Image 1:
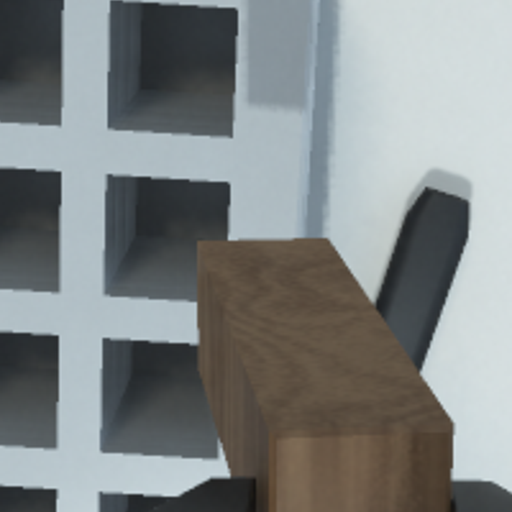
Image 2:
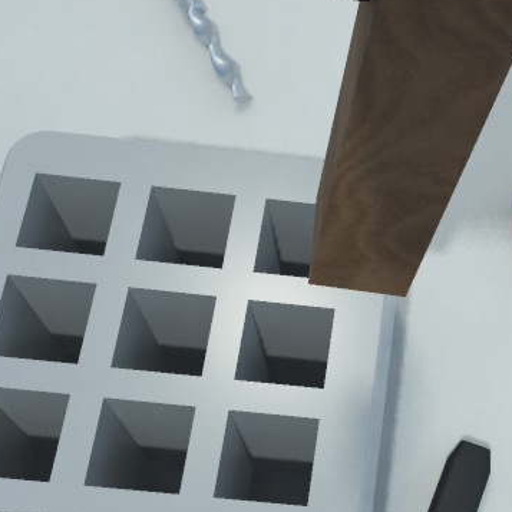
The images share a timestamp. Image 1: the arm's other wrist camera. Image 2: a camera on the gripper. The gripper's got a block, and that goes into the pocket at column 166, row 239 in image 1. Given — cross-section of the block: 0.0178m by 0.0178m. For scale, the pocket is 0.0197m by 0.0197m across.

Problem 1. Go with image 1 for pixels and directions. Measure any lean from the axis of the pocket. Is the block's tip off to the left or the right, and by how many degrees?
The left, 10°

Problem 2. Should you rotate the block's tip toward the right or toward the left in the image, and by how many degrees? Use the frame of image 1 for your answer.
Toward the right, 10°

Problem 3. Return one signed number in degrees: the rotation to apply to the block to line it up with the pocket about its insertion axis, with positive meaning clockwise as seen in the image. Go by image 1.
3

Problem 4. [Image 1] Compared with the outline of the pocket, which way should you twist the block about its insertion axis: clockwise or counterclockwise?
Twist it clockwise.

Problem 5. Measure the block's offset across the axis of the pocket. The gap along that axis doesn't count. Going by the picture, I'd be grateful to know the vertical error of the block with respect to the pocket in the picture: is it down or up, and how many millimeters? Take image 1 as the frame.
Up, 1.0 mm

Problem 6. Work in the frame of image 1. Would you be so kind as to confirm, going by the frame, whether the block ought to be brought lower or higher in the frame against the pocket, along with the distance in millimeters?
Lower, 1.0 mm

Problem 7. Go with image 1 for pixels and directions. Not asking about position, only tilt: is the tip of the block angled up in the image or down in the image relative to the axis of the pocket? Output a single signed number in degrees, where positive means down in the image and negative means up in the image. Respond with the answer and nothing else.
-1
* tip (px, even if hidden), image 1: (262, 302)
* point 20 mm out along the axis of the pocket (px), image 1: (153, 268)
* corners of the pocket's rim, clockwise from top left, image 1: (105, 174), (230, 182), (225, 303), (103, 295)
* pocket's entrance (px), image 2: (285, 343)
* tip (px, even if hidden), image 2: (360, 248)
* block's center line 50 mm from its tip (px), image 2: (412, 87)
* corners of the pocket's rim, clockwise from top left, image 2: (248, 299), (335, 308), (323, 388), (234, 379)
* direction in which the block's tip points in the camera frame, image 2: [-0.26, 0.34, 0.90]
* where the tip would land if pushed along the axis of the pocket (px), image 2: (363, 342)
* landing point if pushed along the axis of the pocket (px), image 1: (275, 233)

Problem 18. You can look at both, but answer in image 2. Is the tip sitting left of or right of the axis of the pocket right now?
right

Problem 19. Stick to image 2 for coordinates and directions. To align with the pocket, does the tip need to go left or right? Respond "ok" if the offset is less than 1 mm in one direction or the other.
left
